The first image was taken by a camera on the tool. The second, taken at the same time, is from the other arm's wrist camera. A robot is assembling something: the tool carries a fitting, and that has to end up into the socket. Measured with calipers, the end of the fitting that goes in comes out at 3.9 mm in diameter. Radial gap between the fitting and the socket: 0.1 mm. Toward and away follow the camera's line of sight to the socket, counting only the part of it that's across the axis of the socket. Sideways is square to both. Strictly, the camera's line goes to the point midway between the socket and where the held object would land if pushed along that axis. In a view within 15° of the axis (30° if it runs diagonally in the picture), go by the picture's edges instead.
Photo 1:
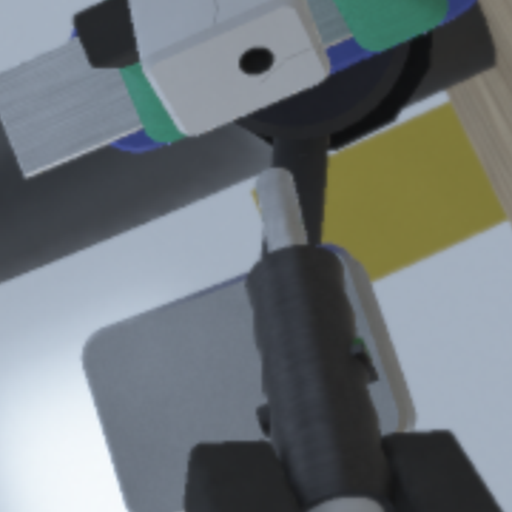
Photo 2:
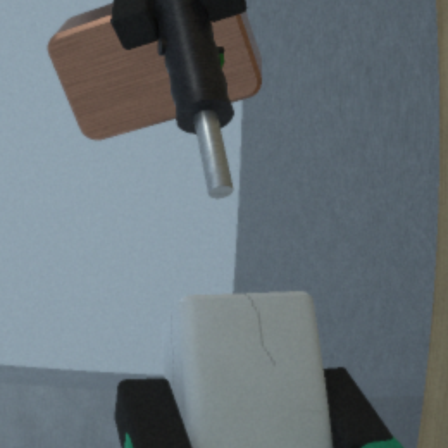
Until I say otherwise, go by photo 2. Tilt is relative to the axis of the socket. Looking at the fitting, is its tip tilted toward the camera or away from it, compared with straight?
toward

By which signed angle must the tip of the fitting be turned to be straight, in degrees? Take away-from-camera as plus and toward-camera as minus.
+3°

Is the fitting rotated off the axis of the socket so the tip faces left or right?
right

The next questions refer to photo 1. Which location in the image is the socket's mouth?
(256, 61)

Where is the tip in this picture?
(273, 181)

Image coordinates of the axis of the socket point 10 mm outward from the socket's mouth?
(274, 120)

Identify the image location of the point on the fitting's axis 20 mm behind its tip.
(304, 329)

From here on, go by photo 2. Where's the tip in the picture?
(221, 192)

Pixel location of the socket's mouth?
(249, 309)

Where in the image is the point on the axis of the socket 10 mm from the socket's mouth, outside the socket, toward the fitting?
(240, 244)

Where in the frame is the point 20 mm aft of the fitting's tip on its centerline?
(198, 86)

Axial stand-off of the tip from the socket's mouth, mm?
18.6 mm

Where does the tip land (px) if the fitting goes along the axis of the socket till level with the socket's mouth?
(236, 310)

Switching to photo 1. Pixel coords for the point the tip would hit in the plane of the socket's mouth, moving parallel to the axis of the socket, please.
(241, 65)
